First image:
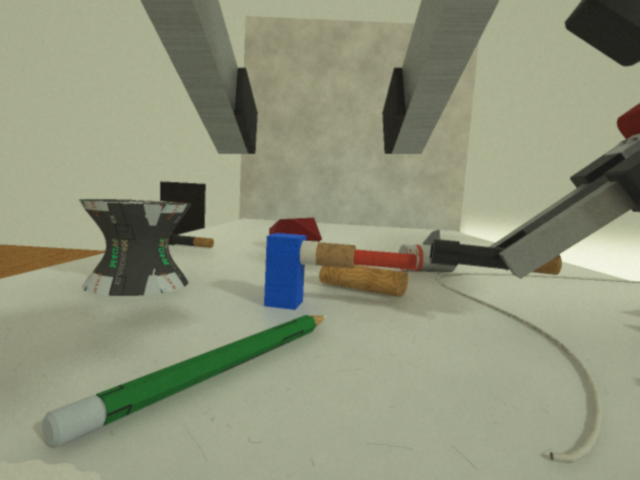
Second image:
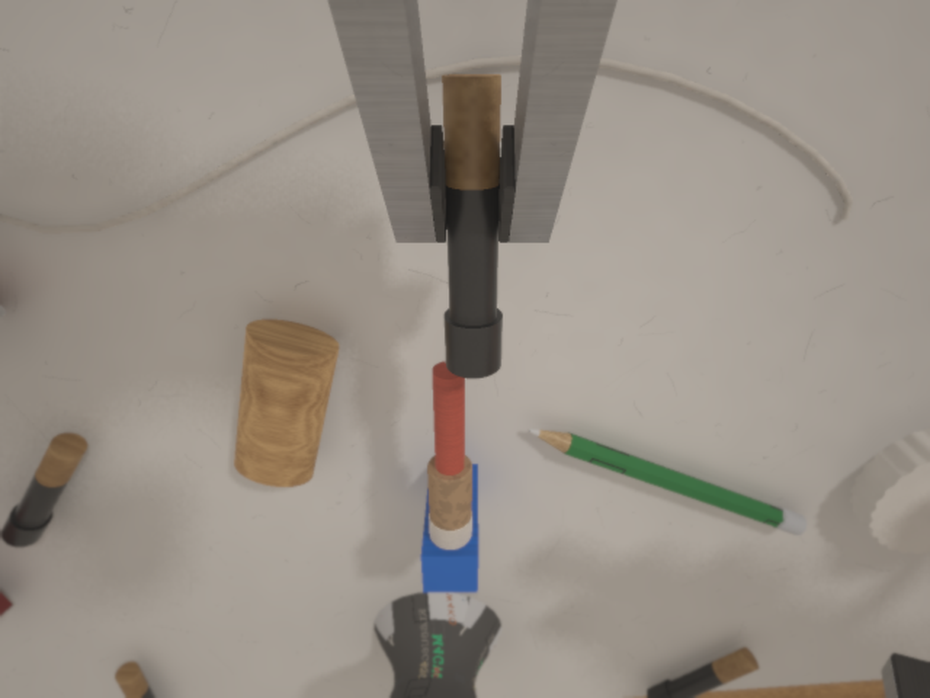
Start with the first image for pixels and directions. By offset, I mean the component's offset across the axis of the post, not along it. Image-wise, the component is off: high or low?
High
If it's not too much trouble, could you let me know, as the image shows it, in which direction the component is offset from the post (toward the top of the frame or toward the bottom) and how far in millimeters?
Toward the top of the frame, 7 mm
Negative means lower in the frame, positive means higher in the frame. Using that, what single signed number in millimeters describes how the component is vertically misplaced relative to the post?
+7 mm
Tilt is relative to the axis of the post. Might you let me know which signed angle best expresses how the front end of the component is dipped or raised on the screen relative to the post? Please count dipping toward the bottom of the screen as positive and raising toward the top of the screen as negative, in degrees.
-2°
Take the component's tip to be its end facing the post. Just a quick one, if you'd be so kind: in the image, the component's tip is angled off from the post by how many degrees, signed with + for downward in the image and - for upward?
-2°
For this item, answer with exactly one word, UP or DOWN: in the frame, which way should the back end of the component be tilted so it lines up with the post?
UP
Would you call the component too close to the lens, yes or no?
Yes
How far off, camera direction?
8 mm too close to the camera.
